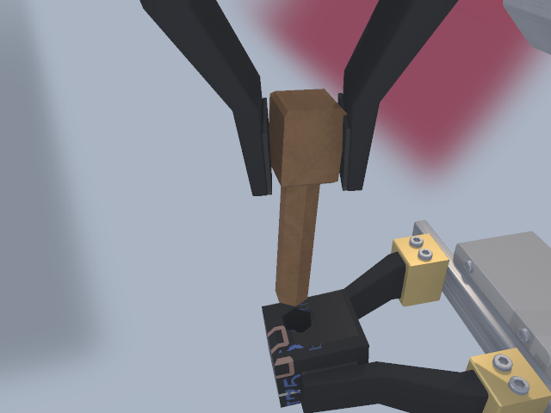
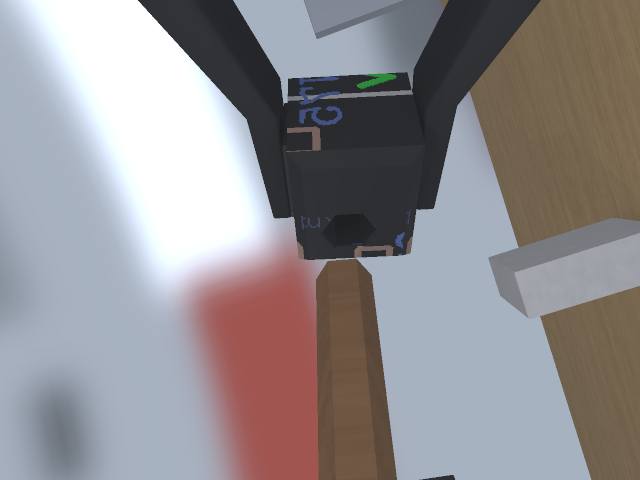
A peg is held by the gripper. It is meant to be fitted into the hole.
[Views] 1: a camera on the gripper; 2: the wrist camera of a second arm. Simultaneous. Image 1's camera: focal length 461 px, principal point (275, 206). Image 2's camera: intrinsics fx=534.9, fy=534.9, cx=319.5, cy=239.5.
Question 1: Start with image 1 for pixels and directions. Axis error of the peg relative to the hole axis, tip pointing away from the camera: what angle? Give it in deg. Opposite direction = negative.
-1

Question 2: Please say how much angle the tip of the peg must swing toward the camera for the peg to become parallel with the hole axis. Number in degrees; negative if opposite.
-1

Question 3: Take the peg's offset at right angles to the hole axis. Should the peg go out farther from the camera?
No

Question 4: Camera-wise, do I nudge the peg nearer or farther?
nearer

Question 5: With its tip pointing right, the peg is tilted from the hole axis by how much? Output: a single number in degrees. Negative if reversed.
-8

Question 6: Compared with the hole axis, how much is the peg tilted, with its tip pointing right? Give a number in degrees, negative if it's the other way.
-8

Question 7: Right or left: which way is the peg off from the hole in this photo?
It's off to the left.

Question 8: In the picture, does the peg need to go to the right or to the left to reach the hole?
It needs to go to the right.
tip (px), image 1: (291, 294)
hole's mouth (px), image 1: (298, 319)
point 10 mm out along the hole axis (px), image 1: (296, 298)
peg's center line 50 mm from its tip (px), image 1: (302, 156)
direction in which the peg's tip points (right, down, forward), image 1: [-0.04, 0.83, 0.56]
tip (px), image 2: (343, 277)
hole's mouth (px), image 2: (349, 231)
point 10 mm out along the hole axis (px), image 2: (352, 270)
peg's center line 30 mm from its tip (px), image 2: (353, 419)
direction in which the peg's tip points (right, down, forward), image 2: [-0.02, -0.66, 0.75]
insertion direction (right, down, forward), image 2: [-0.03, -0.76, 0.66]
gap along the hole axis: 10.5 mm
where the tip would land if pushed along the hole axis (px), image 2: (340, 236)
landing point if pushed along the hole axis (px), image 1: (293, 316)

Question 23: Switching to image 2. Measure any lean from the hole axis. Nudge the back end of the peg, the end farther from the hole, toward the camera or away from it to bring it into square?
Away from it

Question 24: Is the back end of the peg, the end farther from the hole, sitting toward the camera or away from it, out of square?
Toward the camera

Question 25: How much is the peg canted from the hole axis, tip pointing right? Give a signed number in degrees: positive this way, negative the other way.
0
